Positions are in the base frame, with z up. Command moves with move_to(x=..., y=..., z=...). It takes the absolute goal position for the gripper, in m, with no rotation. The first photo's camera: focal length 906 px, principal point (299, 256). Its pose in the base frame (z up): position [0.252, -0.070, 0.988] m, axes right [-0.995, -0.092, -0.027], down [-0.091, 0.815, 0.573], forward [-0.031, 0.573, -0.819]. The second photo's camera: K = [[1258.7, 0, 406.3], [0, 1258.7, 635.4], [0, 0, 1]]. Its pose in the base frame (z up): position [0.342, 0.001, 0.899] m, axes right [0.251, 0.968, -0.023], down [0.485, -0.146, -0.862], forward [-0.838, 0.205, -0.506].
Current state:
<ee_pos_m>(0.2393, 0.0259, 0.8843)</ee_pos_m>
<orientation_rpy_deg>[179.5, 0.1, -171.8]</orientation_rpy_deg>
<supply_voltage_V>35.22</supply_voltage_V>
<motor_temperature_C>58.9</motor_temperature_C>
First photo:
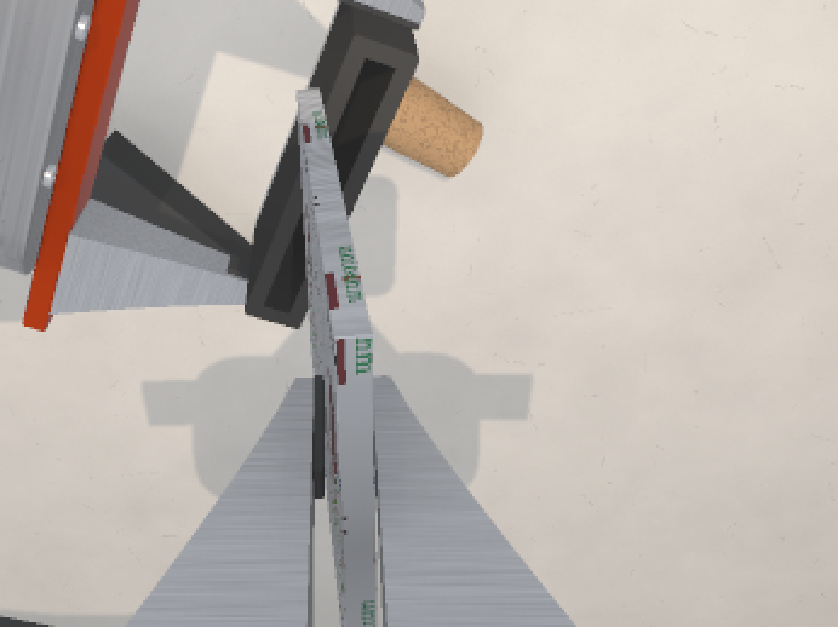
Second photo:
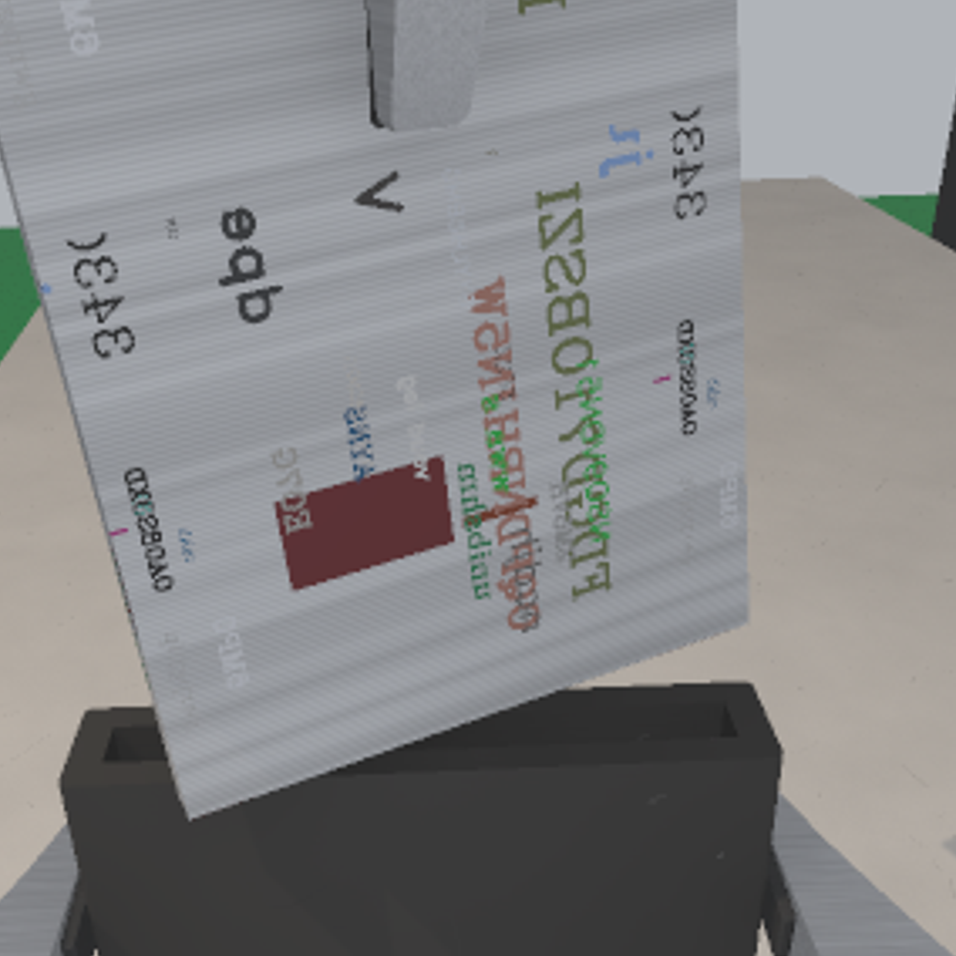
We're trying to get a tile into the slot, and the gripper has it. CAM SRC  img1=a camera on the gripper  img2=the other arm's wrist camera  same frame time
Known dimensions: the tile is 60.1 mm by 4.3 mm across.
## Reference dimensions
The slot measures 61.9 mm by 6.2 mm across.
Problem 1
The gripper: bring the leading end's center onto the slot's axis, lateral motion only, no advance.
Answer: move_to(x=0.2380, y=0.0200, z=0.8842)
